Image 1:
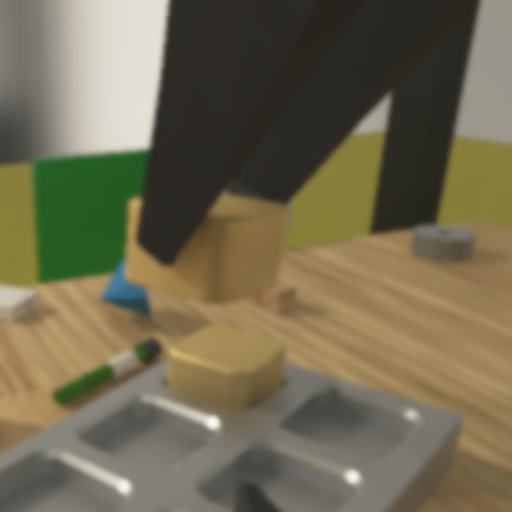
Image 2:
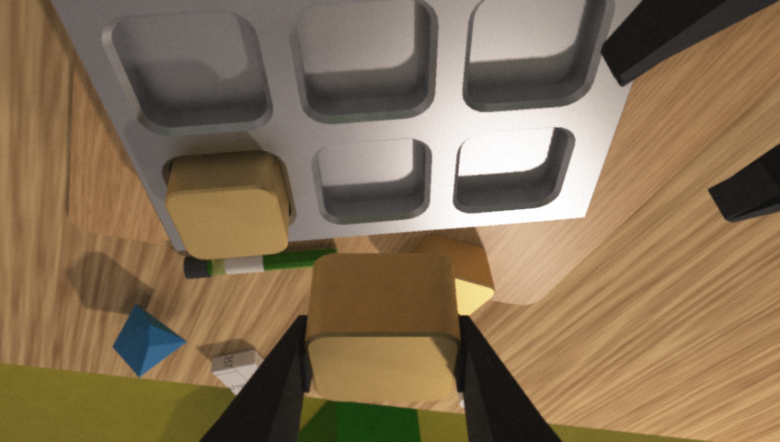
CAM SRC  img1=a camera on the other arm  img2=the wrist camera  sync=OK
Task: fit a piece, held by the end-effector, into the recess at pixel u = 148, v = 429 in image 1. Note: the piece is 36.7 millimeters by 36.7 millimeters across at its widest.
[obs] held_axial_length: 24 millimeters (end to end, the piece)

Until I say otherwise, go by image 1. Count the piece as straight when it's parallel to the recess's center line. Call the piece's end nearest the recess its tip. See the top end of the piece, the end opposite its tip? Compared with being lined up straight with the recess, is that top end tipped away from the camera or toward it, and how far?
Away from the camera, 4 degrees.
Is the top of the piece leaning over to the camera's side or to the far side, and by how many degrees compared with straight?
To the far side, 4 degrees.
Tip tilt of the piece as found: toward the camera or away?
As found, the tip is tilted 4° toward the camera.
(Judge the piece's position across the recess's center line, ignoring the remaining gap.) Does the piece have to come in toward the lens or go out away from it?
out
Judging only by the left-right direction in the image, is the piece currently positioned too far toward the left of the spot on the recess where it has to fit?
No
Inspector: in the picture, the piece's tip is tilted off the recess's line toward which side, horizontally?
Left
